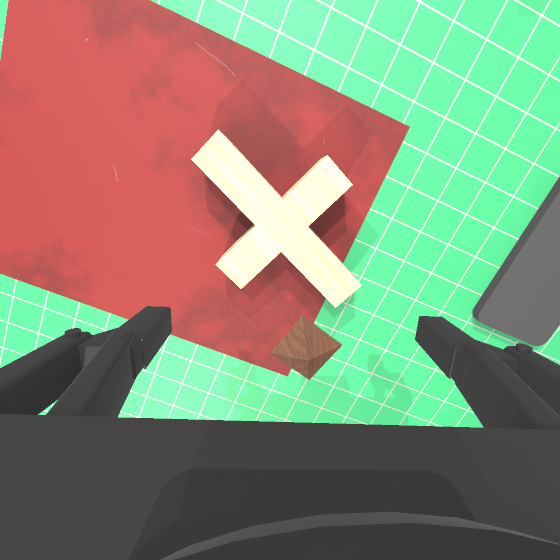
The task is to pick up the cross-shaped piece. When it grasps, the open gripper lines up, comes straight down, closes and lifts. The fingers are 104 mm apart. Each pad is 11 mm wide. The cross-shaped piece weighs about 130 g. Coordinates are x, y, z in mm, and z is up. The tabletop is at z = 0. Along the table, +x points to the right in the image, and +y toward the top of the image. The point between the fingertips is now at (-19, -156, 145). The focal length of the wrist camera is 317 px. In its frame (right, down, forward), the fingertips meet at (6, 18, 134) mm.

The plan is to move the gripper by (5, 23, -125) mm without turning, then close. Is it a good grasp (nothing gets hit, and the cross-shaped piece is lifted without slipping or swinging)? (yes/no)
yes

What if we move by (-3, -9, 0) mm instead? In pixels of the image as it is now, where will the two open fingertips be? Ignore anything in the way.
(167, 338) and (408, 346)

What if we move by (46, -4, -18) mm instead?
(279, 311) and (493, 319)
